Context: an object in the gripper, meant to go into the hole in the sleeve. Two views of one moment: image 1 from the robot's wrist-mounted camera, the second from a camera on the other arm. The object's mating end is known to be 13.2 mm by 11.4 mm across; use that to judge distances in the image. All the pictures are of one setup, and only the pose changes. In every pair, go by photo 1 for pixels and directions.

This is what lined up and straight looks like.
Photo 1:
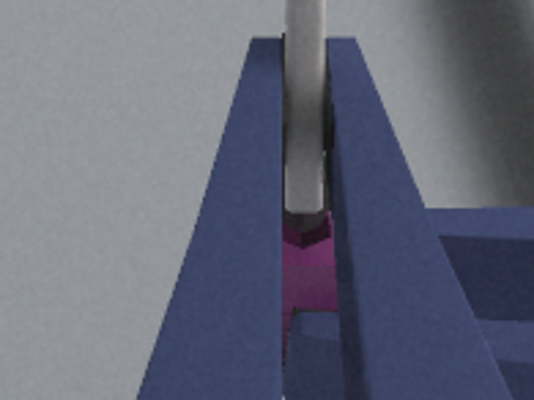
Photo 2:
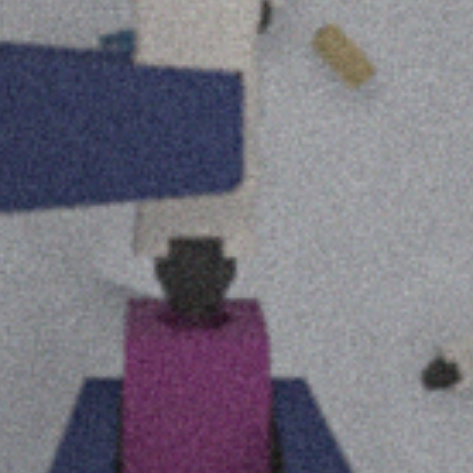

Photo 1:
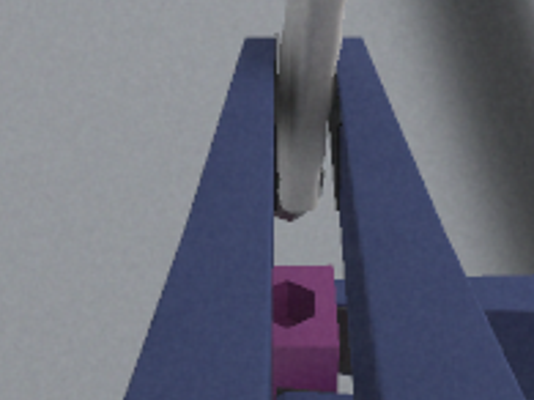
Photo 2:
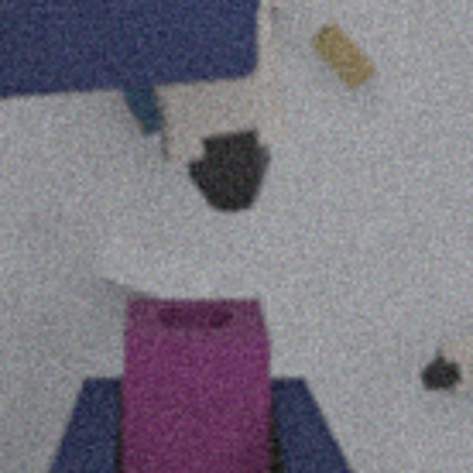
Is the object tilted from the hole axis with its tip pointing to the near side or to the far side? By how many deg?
Far side, 9 degrees
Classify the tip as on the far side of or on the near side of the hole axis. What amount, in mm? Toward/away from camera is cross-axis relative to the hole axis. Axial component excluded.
Far side, 6.2 mm

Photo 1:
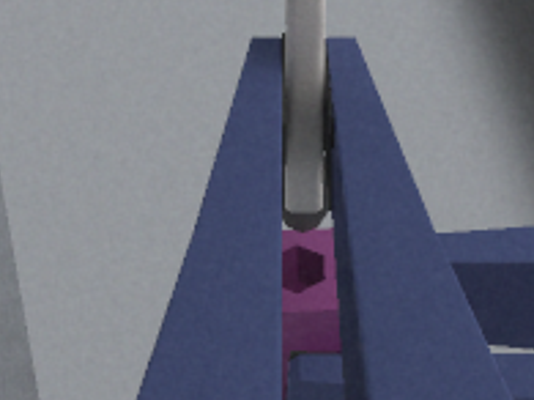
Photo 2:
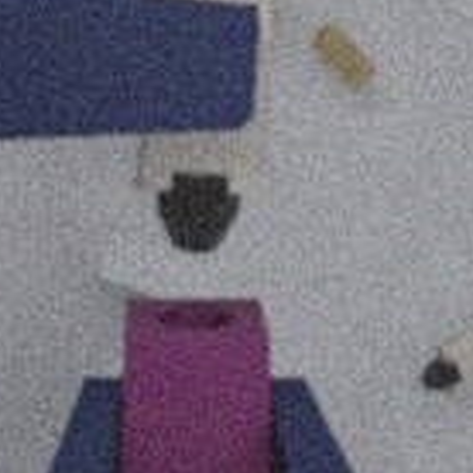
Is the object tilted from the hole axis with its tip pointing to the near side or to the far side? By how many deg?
Near side, 3 degrees
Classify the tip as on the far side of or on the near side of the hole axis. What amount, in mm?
Near side, 0.1 mm
